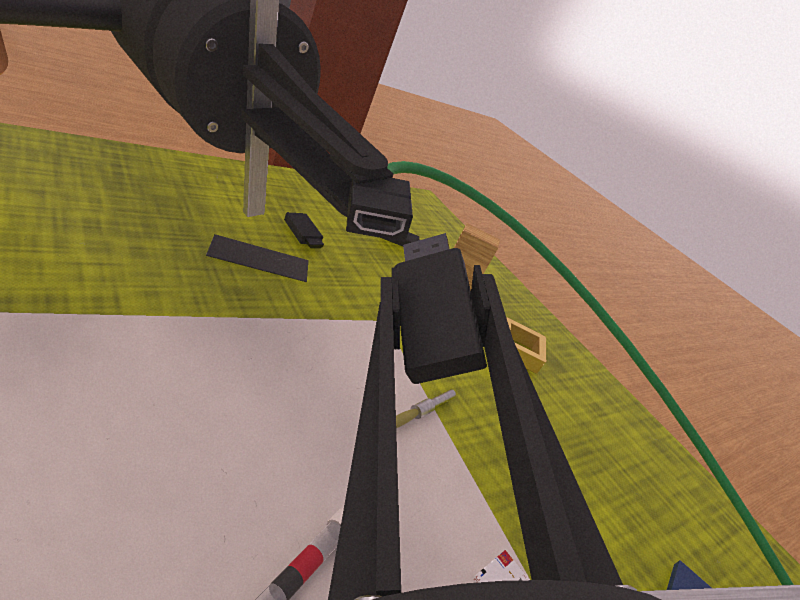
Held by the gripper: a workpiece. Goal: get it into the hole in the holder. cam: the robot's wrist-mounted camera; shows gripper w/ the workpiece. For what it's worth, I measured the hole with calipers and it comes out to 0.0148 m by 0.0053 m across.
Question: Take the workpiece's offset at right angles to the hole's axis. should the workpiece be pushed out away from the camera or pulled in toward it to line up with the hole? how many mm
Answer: pulled in toward the camera, 3.3 mm
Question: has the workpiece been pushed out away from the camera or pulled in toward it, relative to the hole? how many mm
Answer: pushed out away from the camera, 3.3 mm
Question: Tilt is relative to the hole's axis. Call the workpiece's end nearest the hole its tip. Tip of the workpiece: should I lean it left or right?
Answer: Right.
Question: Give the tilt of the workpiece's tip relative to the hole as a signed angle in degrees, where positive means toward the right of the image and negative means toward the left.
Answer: -2.4°
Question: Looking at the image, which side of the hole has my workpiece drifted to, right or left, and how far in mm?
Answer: Right, 14.7 mm
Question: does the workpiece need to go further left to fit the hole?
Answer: yes
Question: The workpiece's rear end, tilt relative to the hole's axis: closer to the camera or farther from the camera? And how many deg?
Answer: farther, 10.1°
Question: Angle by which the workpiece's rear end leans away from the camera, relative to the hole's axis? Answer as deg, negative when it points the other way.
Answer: 10.1
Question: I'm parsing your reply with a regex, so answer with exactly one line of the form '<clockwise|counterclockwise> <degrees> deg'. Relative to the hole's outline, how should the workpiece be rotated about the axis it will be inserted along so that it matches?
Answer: clockwise 31.6 deg
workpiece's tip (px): (426, 243)
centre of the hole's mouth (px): (379, 223)
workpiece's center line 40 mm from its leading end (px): (443, 349)
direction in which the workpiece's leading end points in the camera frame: [-0.08, -0.79, 0.61]
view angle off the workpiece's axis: 46.5°
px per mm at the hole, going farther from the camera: 2.6
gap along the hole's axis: 7.8 mm
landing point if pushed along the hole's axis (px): (424, 229)
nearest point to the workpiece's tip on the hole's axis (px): (379, 237)
